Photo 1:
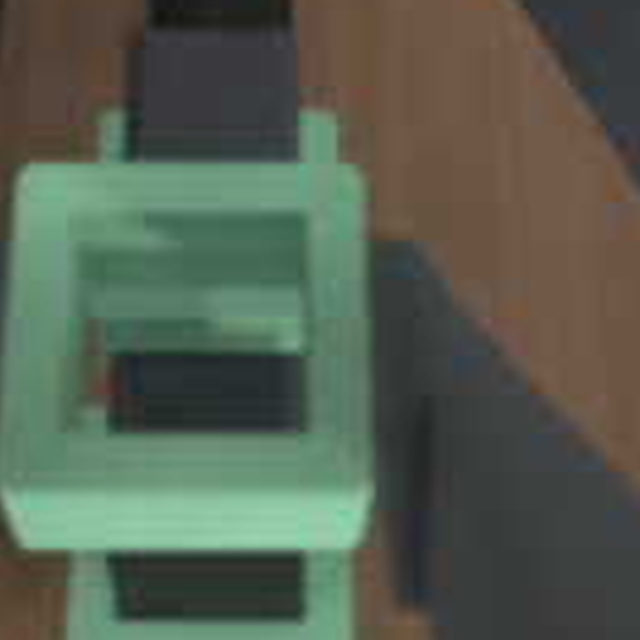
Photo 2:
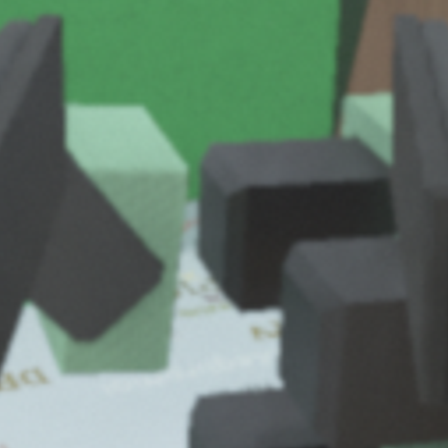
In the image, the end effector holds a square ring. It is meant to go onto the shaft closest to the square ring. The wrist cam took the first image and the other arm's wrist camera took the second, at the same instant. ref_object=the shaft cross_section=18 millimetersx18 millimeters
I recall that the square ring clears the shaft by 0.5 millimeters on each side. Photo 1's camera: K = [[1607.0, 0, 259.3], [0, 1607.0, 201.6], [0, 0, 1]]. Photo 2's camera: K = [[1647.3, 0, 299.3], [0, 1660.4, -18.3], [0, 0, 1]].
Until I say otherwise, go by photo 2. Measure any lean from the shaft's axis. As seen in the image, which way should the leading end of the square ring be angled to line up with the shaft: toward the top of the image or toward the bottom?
top
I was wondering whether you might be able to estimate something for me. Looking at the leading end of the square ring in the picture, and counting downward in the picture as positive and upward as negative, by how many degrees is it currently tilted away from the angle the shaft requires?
+3°
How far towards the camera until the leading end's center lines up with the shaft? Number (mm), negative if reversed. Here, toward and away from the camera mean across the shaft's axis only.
-0.7
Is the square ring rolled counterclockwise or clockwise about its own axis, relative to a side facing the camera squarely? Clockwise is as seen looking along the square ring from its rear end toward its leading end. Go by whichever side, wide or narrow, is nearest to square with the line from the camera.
clockwise
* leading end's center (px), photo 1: (192, 389)
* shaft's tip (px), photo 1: (204, 431)
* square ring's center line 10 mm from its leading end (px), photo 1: (188, 340)
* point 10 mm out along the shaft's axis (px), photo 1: (201, 381)
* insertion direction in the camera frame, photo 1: [0.00, 0.54, 0.84]
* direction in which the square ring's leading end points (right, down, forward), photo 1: [-0.01, 0.49, 0.87]
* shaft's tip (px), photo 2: (210, 227)
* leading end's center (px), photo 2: (154, 234)
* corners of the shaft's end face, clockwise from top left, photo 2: (200, 161), (227, 195), (222, 295), (195, 256)
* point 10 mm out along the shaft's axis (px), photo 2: (139, 231)
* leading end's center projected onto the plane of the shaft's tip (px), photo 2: (212, 230)
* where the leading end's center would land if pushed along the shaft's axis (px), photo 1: (195, 429)
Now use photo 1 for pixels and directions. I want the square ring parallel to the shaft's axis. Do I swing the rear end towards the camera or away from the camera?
away
